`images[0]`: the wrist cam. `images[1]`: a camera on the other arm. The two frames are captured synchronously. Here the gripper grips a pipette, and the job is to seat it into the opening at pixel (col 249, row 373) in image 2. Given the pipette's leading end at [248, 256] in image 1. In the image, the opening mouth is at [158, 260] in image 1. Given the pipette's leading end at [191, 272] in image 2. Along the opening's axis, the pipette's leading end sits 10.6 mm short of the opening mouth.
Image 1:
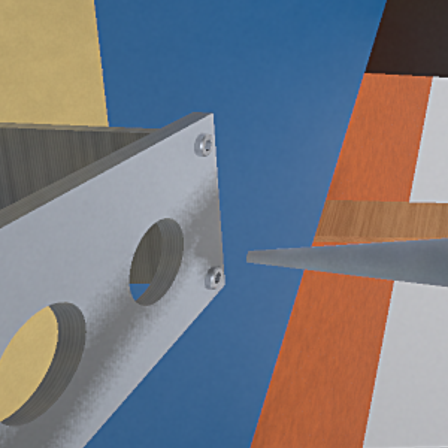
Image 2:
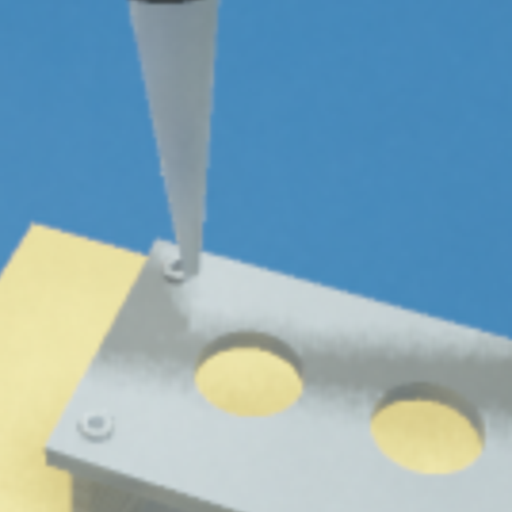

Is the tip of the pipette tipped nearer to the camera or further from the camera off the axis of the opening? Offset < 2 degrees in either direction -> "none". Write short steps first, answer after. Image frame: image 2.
If it were straight, the pipette would be seen about 43° from end-on
It's seen about 51° from end-on
Its tail end leans 51 - 43 = 8° further from the camera, so its tip points nearer to the camera
Answer: nearer
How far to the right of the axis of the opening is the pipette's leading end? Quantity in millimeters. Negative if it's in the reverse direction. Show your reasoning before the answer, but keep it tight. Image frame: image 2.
Tip at [191, 272], opening at [249, 373]
Gap along the axis ≈ 10.6 mm
Pushed straight in, it lands at [189, 321]
Its miss has a component of 64.3 px to the left
Scale that way ≈ 6.91 px/mm
Offset = 64.3 / 6.91 = 9.3 mm
Answer: -9.3
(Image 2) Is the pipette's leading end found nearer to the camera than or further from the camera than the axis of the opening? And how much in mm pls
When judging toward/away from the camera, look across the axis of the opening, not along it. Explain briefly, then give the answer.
Image 2: tip at [191, 272], opening at [249, 373]
Image 1: tip at [248, 256], opening at [158, 260]
Let g be the gap along the axis, d the offset away from image 2's camera, and s the offset to the right in image 2
s ≈ -9.3 mm
In image 2 it looks 13.4 mm out along the axis: 0.64 g + 0.77 d + 0.03 s = 13.4
In image 1 it looks 15.5 mm out along the axis: 0.88 g + 0.36 d - 0.32 s = 15.5
Solving: g = 10.6 mm, d = 9.0 mm
Answer: 9.0 mm further
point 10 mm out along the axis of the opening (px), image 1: [214, 261]
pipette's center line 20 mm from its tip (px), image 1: [346, 259]
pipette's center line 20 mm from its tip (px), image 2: [184, 155]
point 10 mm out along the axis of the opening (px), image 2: [254, 326]
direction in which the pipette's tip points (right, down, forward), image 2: [0.08, 0.77, 0.63]
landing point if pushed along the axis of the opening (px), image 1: [195, 255]
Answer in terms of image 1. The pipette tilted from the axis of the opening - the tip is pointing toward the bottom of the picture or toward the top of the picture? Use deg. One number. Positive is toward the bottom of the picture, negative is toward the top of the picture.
-1
